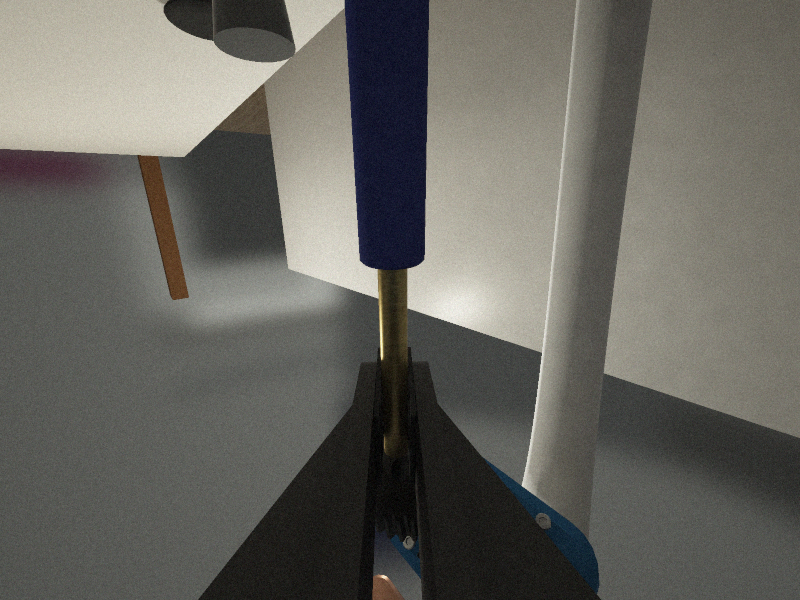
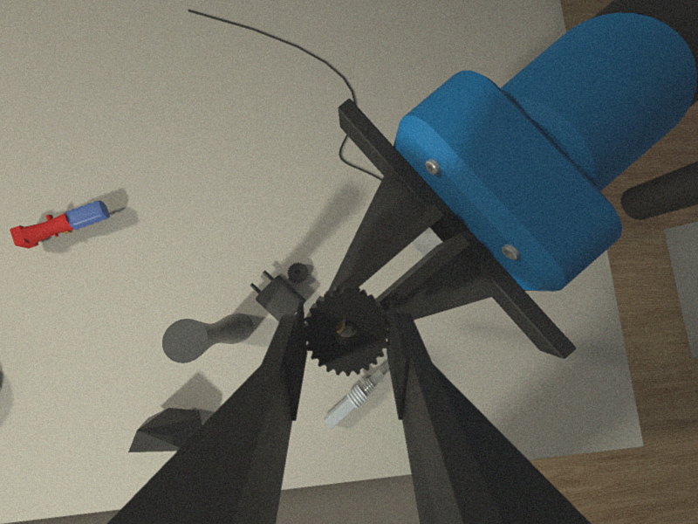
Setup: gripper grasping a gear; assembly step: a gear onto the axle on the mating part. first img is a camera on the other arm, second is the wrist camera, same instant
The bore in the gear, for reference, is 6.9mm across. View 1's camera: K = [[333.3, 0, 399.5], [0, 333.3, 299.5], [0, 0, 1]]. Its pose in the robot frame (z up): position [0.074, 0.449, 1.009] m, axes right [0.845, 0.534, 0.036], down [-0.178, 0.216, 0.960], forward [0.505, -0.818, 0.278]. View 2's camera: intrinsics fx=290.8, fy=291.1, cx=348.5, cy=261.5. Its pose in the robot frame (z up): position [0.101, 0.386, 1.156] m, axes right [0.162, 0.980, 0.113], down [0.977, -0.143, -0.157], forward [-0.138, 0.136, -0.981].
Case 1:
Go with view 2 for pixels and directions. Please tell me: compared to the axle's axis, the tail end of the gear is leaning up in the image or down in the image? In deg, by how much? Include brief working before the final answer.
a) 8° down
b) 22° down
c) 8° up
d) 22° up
Leading end at (346, 325)
10 mm back along its center line: (346, 335)
If it were straight, that would be at (346, 329)
The difference has a component of 5.3 px down in the image
At about 3.92 px/mm, that's 5.3 / 3.92 = 1.4 mm
Its tail end leans asin(1.4 / 10) = 8° that way, so its leading end points up in the image
=> a

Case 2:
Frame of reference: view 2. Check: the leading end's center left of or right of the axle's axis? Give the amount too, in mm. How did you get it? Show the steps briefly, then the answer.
Leading end at (346, 325), axle at (335, 324)
Gap along the axis ≈ 2.7 mm
Pushed straight on, it lands at (346, 324)
Its miss has a component of 10.9 px right
Scale that way ≈ 3.29 px/mm
Offset = 10.9 / 3.29 = 3.3 mm
=> Right, 3.3 mm

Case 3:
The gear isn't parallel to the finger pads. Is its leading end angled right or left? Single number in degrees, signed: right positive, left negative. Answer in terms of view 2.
0

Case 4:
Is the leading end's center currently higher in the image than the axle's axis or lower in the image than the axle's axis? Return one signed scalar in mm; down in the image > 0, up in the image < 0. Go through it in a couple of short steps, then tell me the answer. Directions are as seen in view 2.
Leading end at (346, 325), axle at (335, 324)
Gap along the axis ≈ 2.7 mm
Pushed straight on, it lands at (346, 324)
Its miss has a component of 0.3 px up in the image
Scale that way ≈ 3.35 px/mm
Offset = 0.3 / 3.35 = 0.1 mm
=> -0.1

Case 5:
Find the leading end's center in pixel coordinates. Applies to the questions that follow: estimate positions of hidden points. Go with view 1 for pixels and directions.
(405, 468)

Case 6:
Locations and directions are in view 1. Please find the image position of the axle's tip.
(396, 451)

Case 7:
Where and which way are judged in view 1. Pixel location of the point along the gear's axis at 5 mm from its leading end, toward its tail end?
(407, 481)

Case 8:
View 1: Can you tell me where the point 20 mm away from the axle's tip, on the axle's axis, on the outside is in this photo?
(397, 508)

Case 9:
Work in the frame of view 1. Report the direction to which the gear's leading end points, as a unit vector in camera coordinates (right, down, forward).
[-0.11, -0.88, -0.46]

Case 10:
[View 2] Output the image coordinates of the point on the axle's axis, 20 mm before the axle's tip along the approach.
(333, 334)

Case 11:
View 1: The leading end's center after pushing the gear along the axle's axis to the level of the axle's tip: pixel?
(405, 459)

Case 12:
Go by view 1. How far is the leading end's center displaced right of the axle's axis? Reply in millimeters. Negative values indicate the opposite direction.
2.1
